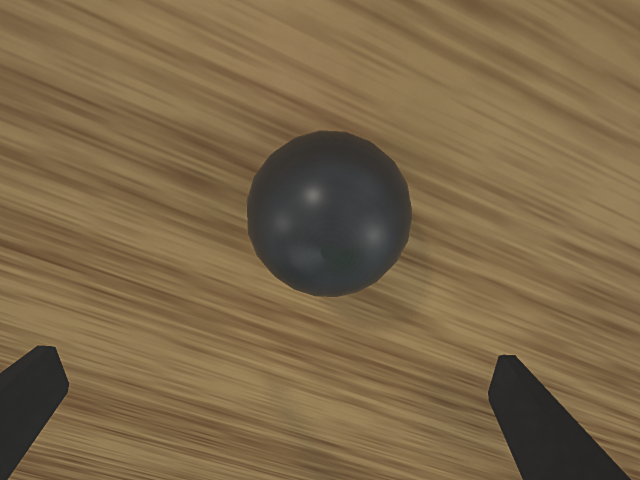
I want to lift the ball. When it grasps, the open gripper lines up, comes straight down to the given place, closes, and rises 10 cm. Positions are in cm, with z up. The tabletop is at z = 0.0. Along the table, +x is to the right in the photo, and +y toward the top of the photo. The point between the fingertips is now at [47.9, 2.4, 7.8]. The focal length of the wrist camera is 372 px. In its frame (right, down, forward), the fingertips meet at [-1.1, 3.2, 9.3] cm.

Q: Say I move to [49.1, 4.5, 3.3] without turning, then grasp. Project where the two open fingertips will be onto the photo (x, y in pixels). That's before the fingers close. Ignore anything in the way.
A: [167, 218] and [489, 224]

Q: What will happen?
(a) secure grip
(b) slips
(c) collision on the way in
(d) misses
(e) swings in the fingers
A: a

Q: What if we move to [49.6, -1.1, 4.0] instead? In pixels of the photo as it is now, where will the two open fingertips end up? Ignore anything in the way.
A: [197, 362] and [479, 367]

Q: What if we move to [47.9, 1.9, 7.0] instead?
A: [86, 357] and [477, 365]

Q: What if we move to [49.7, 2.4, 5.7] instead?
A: [168, 315] and [528, 322]

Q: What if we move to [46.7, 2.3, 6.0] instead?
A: [62, 323] and [427, 330]

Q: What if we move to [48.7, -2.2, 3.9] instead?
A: [179, 380] and [450, 385]

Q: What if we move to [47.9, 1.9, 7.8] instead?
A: [67, 379] and [489, 387]
